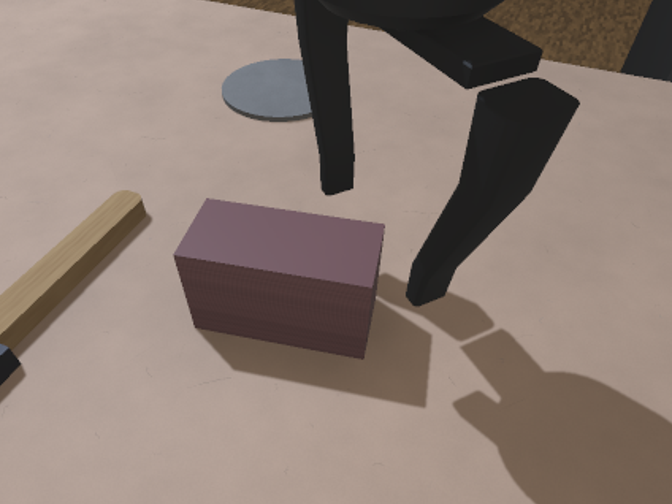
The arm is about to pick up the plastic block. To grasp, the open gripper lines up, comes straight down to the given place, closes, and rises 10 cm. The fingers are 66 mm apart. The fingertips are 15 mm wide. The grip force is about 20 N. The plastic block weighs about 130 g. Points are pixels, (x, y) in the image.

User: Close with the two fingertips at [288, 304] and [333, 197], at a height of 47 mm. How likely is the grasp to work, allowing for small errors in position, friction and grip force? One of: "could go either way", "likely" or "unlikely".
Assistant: could go either way
